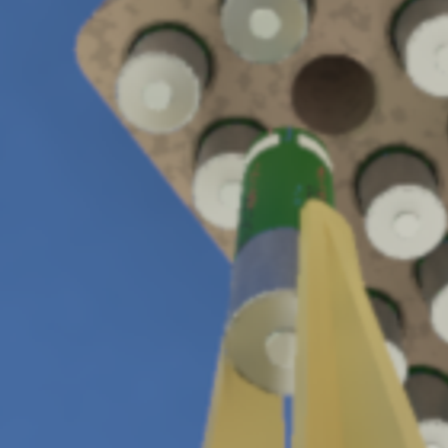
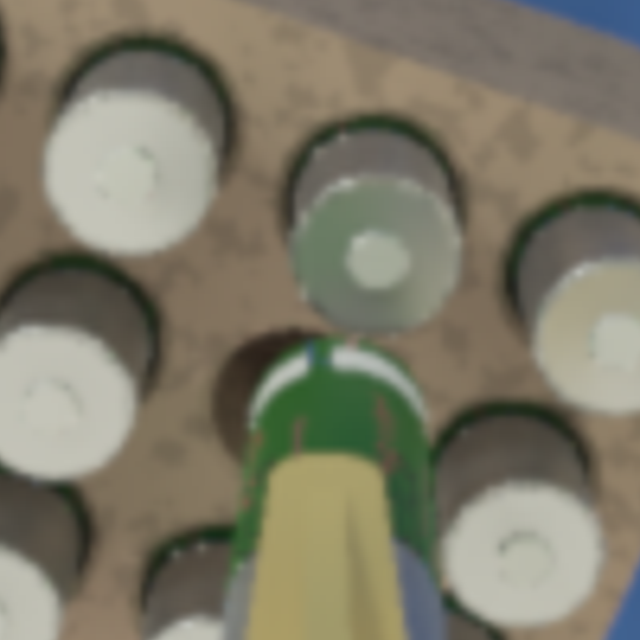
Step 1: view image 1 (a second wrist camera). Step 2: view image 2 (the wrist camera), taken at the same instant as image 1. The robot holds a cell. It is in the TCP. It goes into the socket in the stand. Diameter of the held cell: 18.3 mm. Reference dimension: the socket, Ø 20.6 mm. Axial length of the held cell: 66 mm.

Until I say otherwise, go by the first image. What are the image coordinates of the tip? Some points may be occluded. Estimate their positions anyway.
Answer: (287, 166)
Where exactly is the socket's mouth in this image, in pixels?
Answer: (333, 96)
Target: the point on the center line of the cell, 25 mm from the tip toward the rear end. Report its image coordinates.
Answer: (287, 220)
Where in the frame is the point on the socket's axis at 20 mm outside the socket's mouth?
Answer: (337, 125)
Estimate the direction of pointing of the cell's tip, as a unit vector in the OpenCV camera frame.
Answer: [0.00, -0.34, 0.94]
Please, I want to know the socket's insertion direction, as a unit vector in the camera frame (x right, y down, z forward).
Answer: [0.00, -0.31, 0.95]
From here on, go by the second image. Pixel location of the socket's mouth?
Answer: (294, 410)
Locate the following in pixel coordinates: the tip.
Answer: (339, 417)
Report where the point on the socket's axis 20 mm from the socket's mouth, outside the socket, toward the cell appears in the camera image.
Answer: (291, 480)
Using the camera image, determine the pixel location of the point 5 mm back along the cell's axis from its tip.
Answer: (338, 435)
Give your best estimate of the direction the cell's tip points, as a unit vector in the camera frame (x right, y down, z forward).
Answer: [0.02, -0.30, 0.95]
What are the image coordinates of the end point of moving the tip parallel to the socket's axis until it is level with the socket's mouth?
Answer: (337, 323)
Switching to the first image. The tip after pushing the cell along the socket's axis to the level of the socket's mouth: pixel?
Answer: (287, 120)
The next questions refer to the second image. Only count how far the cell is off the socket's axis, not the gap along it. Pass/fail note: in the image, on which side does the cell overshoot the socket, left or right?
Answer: Right
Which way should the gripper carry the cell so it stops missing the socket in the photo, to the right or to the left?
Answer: It should carry it to the left.
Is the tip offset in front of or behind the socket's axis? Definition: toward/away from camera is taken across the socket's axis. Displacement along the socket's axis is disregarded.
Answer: in front
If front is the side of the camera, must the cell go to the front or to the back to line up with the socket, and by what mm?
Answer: To the back, 11 mm.
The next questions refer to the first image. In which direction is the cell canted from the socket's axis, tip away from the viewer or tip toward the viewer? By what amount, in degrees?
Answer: 1° toward
